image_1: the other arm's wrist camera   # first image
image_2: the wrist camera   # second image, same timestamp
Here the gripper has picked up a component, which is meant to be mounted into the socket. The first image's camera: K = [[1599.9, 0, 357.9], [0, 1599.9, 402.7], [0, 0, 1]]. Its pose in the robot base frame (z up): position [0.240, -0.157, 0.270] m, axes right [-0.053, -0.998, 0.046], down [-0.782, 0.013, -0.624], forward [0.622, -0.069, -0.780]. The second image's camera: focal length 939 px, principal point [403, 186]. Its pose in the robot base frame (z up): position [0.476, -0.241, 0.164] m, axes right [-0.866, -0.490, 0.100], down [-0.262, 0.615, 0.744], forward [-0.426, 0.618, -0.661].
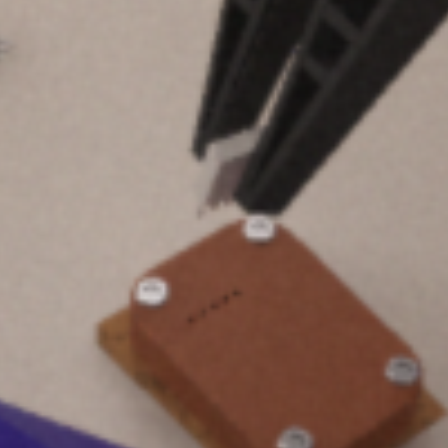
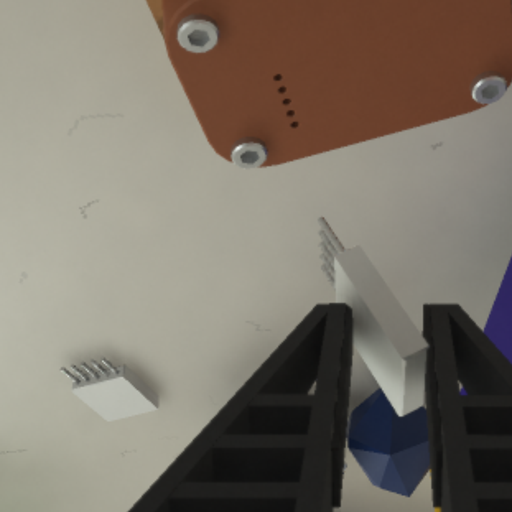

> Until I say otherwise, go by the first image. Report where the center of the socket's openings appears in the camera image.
[214, 306]

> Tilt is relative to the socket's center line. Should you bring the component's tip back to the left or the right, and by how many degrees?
The right, 8°

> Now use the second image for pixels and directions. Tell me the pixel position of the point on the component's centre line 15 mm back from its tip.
[377, 327]

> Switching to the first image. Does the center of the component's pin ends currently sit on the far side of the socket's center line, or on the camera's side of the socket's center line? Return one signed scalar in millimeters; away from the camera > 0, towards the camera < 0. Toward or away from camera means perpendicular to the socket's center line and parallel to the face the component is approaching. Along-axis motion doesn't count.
-0.7

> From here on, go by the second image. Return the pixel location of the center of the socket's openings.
[287, 102]

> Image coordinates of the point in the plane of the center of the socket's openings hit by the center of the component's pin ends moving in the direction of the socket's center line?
[293, 100]

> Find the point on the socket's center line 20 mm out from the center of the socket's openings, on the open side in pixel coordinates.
[305, 196]

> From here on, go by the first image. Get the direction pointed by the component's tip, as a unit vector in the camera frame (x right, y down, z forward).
[-0.25, 0.28, 0.93]

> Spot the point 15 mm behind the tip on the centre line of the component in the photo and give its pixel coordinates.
[243, 165]

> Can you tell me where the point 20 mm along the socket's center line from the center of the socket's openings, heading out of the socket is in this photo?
[220, 235]

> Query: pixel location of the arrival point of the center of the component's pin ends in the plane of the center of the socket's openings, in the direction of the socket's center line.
[218, 310]

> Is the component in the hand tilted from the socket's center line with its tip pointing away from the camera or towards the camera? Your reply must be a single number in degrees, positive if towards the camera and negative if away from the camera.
-17

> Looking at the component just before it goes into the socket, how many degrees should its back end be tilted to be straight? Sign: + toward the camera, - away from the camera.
-17°

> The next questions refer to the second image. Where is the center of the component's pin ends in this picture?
[322, 243]

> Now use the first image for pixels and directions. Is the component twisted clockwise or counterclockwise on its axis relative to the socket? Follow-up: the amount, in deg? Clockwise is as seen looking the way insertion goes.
11 deg clockwise

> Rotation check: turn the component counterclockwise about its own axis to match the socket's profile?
yes

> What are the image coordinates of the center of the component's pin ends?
[227, 203]

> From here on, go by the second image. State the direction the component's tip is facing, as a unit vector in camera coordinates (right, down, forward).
[-0.50, -0.66, 0.56]

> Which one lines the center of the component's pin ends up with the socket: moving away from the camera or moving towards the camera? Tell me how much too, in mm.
0.1 mm away
